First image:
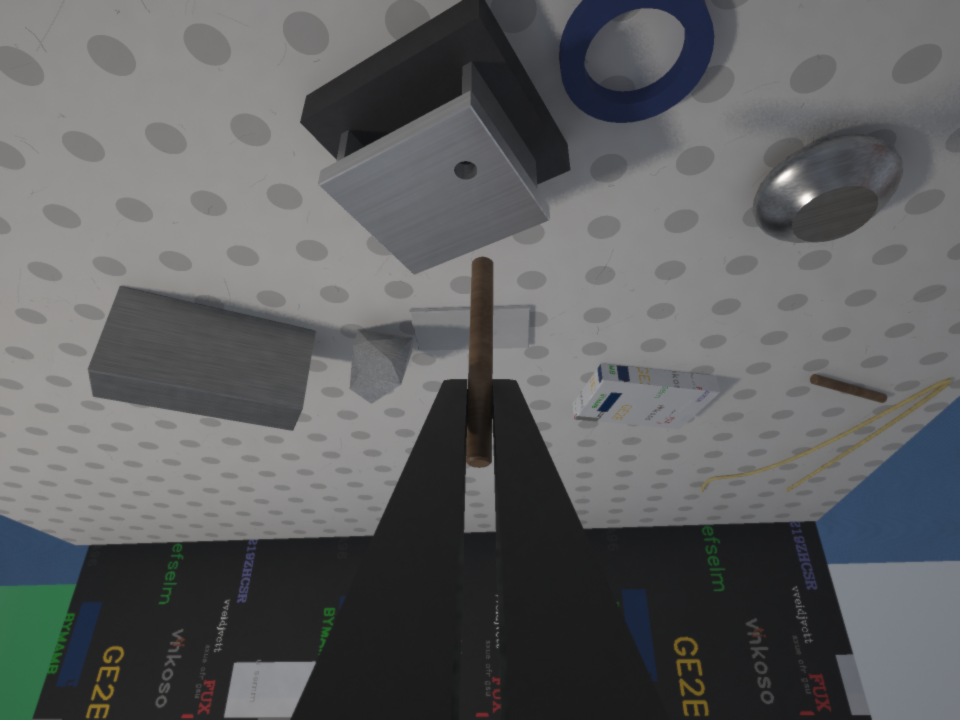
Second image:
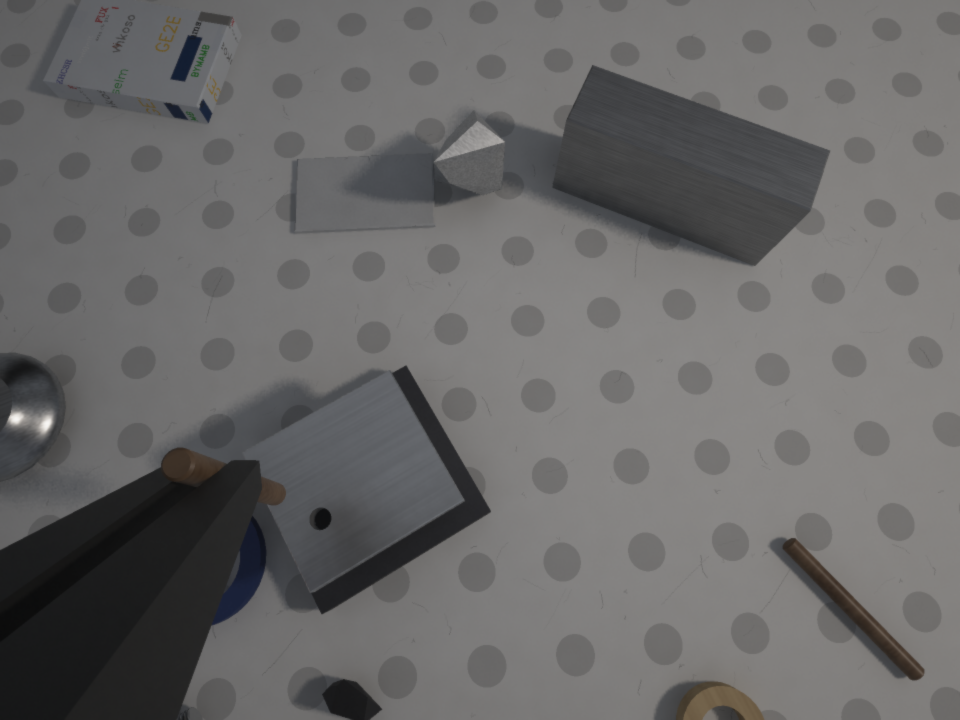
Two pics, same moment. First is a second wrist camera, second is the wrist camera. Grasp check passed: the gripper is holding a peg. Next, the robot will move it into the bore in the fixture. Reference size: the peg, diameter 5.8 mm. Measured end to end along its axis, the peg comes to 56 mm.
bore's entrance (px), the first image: (465, 170)
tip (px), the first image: (482, 262)
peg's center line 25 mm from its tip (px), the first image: (481, 343)
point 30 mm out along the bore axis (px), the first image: (464, 252)
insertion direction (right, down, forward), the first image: [0.00, -0.85, 0.53]
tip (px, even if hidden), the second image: (275, 494)
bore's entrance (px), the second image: (320, 518)
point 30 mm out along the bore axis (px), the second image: (290, 514)
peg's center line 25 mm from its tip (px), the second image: (240, 483)
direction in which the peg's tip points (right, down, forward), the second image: [-0.02, 0.30, 0.95]
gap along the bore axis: 29.0 mm
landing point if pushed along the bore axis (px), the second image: (305, 501)
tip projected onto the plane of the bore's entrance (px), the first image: (482, 184)

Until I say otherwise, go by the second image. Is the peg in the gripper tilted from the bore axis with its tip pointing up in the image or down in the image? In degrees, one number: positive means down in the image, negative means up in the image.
1

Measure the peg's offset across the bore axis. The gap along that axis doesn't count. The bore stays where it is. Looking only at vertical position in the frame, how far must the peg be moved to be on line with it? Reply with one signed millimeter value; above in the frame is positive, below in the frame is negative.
-5.1 mm

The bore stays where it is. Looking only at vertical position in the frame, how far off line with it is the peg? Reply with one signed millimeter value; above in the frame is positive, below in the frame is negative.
+5.1 mm

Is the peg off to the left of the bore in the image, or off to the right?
It's off to the left.
